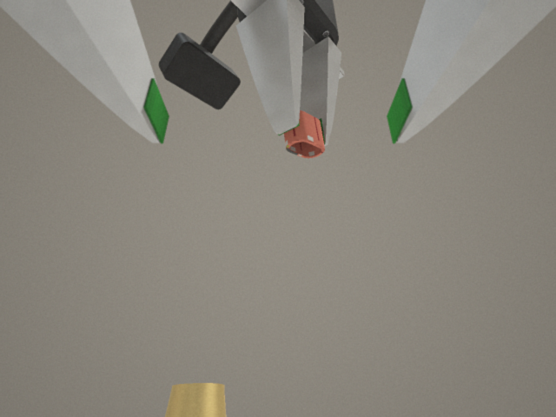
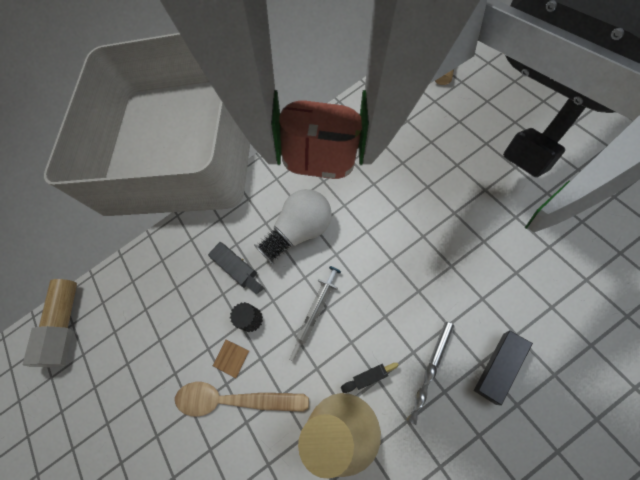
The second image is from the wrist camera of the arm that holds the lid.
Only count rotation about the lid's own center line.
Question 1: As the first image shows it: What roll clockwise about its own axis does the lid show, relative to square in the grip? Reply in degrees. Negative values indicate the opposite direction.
-7
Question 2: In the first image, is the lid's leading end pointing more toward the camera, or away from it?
toward
